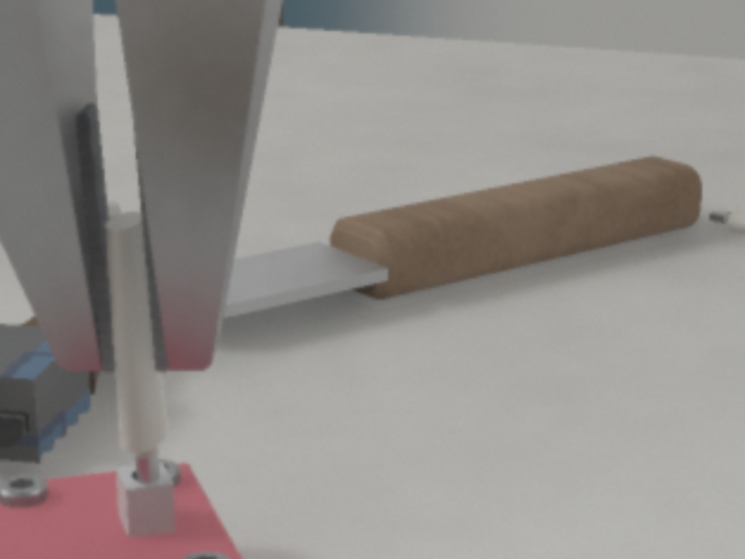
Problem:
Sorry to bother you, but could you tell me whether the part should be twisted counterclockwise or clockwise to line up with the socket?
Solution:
Counterclockwise
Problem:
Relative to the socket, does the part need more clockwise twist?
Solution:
No.
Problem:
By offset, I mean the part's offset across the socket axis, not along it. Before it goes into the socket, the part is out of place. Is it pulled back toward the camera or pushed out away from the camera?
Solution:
Pulled back
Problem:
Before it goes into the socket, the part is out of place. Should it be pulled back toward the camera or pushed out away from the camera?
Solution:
Pushed out
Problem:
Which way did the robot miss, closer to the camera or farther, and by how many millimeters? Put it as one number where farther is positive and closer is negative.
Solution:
-1.3 mm
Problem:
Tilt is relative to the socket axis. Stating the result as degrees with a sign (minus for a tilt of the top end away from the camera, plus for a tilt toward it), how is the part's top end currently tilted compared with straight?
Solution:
+3°
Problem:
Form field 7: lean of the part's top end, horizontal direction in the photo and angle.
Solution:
Left, 2°
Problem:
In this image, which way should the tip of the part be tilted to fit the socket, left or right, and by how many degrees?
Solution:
Left, 2 degrees
